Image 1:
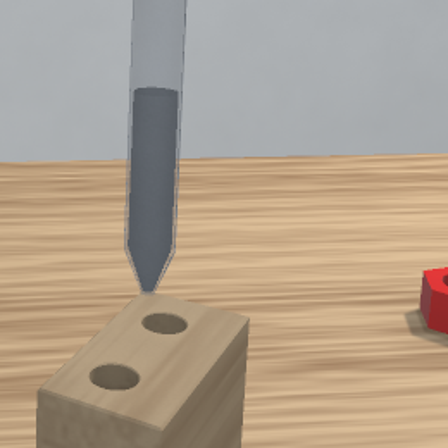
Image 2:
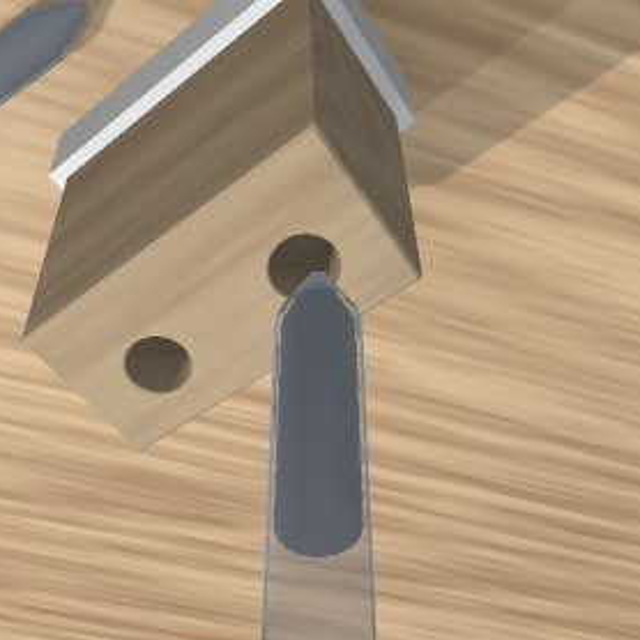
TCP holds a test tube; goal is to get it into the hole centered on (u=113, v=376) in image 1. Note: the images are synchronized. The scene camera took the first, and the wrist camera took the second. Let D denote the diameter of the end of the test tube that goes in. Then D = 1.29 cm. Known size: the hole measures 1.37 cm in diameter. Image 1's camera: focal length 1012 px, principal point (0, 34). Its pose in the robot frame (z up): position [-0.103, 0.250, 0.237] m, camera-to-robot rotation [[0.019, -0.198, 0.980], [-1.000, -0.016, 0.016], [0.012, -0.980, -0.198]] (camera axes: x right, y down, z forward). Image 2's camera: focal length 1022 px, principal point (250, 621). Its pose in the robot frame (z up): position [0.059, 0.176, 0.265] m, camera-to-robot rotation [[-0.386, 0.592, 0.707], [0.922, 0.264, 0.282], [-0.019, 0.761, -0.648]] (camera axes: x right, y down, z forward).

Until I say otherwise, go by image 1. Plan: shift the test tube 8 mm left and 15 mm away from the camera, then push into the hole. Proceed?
No. Tilt the test tube's tail end 3 deg towards the camera, pivoting on its tip. Then make that move, and guide it straight in.
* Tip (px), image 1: (147, 293)
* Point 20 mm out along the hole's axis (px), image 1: (116, 308)
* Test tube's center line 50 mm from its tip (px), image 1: (155, 99)
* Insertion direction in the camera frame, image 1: [-0.01, 0.98, 0.20]
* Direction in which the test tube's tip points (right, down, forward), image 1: [-0.02, 0.99, 0.15]
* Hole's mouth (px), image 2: (305, 269)
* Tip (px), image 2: (318, 280)
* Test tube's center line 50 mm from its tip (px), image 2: (318, 515)
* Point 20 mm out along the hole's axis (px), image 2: (306, 330)
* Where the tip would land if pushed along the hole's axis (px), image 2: (313, 178)
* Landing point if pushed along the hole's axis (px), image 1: (142, 409)

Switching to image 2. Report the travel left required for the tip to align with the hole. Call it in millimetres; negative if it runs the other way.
2
